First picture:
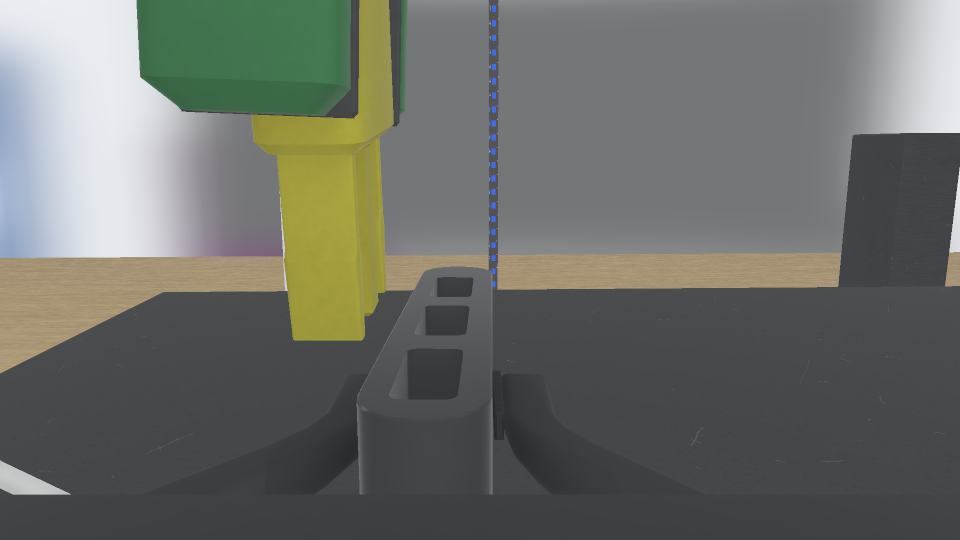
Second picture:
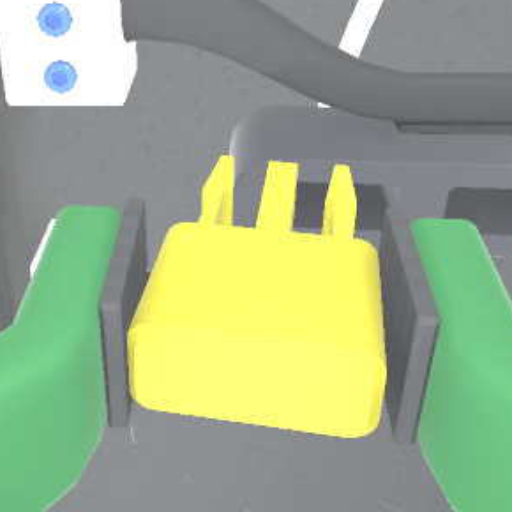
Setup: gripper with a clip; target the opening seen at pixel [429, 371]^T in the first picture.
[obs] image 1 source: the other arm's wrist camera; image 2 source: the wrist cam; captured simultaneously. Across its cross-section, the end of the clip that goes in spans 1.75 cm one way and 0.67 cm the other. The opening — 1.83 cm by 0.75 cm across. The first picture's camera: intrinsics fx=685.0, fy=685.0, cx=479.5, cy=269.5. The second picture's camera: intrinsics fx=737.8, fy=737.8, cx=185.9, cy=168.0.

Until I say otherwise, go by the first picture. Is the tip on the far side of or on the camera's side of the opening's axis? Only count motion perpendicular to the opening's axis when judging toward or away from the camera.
Camera's side
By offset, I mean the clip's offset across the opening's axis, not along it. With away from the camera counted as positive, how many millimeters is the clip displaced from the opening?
-6.4 mm
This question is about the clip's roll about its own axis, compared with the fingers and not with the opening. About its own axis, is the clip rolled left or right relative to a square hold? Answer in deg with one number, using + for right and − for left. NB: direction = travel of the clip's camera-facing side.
0.0
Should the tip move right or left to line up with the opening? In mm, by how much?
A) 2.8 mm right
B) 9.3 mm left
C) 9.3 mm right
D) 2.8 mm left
C
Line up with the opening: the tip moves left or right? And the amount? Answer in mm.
9.3 mm right
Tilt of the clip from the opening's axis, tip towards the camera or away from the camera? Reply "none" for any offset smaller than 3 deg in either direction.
Away
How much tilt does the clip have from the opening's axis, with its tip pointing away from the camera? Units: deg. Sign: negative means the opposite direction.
6.5
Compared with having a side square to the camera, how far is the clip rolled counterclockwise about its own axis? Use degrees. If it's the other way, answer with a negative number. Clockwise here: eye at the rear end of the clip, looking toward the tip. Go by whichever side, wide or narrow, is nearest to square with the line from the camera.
-13.0
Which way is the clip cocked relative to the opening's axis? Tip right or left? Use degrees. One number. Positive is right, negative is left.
1.1
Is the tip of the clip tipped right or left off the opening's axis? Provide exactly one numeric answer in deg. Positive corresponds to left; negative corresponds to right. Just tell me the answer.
-1.1
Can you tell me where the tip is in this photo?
[344, 311]
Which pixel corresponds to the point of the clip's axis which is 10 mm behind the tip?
[338, 219]
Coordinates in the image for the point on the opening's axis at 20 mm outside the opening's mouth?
[427, 203]
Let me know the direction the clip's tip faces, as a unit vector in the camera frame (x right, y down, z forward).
[0.00, 0.96, 0.29]
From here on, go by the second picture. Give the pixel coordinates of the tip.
[282, 184]
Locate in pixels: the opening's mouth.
[331, 206]
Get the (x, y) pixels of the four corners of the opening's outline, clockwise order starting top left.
[267, 180], [401, 185], [394, 231], [265, 226]
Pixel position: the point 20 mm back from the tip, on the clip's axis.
[267, 276]
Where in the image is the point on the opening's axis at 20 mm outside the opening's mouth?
[348, 292]
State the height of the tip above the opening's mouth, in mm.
9.2
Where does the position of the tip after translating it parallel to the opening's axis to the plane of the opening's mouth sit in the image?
[279, 152]
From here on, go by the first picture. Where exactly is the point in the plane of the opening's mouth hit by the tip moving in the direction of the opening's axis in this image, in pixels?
[347, 394]
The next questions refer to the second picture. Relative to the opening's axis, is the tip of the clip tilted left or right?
Right
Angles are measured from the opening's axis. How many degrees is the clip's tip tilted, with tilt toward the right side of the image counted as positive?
6.4°
